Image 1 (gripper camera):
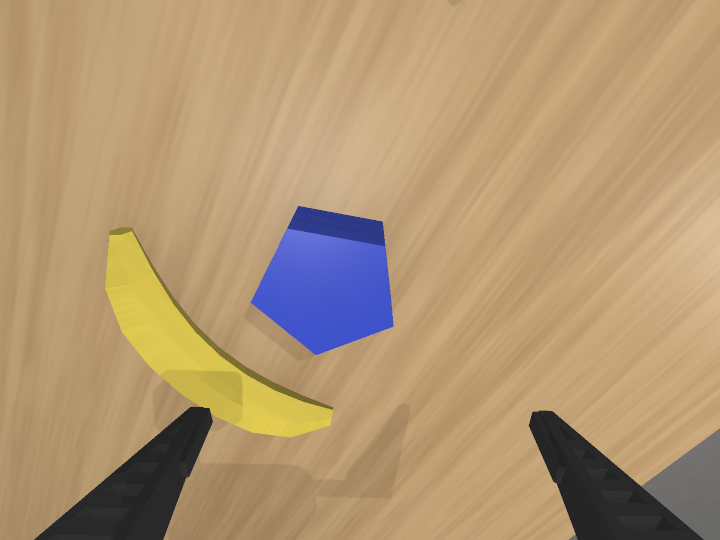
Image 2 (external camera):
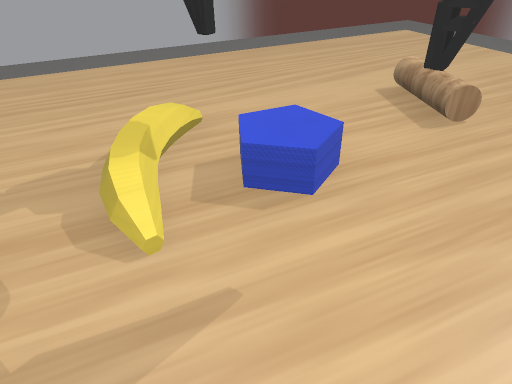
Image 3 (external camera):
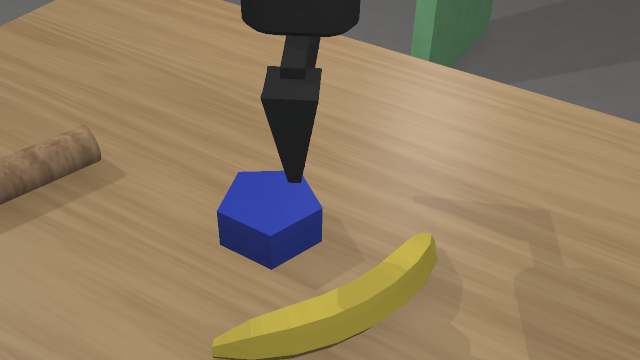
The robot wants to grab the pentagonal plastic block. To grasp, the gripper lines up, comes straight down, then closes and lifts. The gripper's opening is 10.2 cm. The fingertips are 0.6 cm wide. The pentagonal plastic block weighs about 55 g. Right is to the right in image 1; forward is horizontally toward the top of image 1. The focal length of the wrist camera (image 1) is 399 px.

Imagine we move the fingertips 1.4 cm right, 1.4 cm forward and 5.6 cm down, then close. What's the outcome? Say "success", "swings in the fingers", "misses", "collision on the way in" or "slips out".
collision on the way in

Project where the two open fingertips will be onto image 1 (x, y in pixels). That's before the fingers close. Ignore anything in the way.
[285, 289] and [522, 291]
